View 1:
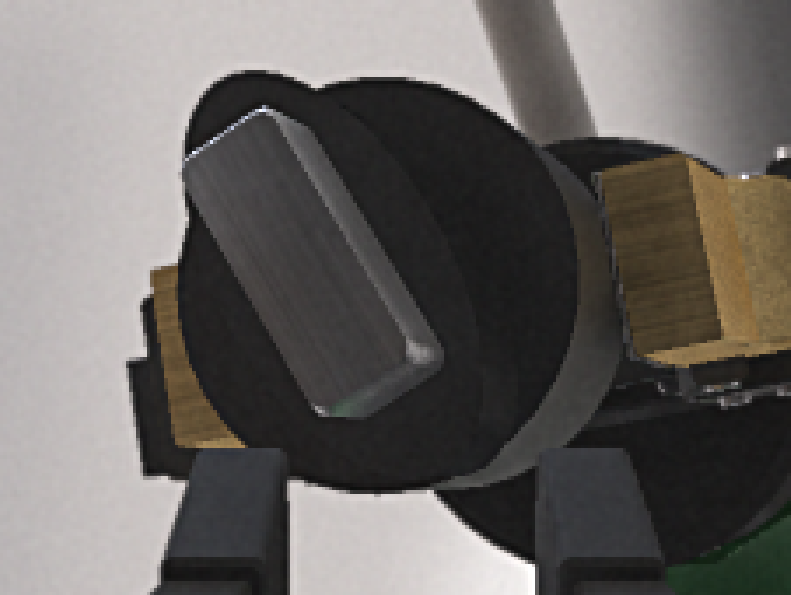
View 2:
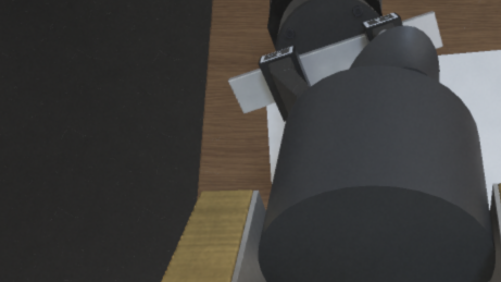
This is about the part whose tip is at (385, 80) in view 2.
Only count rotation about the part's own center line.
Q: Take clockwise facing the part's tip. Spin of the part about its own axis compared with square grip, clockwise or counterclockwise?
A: counterclockwise

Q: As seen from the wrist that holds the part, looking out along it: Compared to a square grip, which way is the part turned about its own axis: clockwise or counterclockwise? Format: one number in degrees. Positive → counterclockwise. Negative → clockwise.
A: -21

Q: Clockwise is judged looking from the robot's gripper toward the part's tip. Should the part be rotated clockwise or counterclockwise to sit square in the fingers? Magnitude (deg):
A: counterclockwise, 21°

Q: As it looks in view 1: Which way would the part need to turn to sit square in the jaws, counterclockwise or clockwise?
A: clockwise
